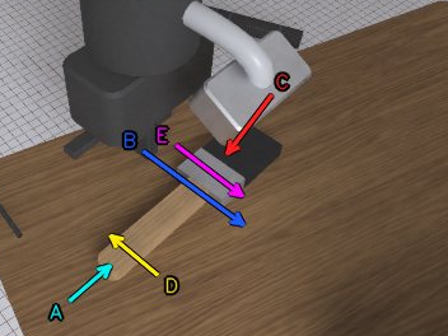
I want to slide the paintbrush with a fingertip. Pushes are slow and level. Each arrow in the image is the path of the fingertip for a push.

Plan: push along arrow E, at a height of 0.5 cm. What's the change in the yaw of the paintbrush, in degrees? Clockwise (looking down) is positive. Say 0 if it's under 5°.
31

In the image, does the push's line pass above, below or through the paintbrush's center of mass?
Above it

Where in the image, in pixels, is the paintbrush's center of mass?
(201, 186)

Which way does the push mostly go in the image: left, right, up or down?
right
